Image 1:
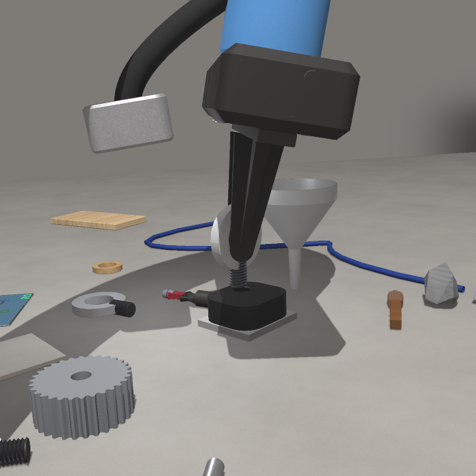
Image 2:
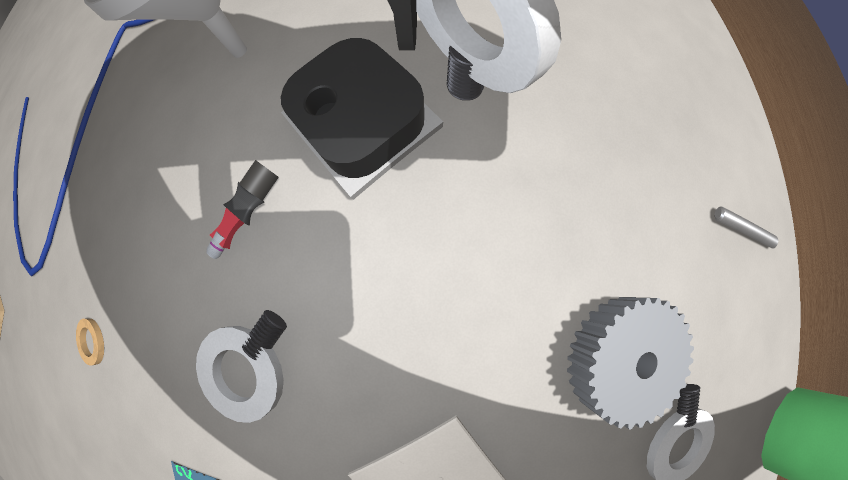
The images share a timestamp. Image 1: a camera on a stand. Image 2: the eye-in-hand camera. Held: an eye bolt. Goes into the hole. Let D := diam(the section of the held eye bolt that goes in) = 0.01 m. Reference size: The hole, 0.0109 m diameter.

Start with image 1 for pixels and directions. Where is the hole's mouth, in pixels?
[242, 289]
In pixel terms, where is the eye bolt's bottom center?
[238, 285]
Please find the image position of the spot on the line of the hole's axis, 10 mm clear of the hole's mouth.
[241, 274]
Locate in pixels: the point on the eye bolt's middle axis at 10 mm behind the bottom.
[238, 268]
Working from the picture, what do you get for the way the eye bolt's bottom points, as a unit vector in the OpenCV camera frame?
[0.04, 0.97, 0.22]
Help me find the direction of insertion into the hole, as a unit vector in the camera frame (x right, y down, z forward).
[0.04, 0.97, 0.22]
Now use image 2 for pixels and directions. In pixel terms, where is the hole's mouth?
[320, 100]
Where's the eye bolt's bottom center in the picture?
[465, 86]
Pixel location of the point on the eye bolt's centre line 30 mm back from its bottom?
[477, 5]
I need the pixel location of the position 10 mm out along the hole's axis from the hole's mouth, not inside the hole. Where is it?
[310, 84]
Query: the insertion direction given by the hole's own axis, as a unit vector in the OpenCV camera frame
[0.02, 0.13, 0.99]
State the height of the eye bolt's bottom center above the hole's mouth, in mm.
16.7 mm
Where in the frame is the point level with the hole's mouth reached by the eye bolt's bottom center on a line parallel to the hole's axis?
[460, 115]
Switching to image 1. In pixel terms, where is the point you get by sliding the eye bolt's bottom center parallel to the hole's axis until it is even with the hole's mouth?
[239, 314]
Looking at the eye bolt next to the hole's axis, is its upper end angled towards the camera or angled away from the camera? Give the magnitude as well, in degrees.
0.0°
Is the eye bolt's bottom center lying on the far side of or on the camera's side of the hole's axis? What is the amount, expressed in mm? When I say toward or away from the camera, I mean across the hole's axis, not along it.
camera's side, 45.9 mm
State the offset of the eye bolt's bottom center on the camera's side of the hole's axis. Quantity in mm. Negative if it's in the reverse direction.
45.9
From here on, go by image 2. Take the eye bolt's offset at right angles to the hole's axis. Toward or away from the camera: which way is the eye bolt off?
Toward the camera
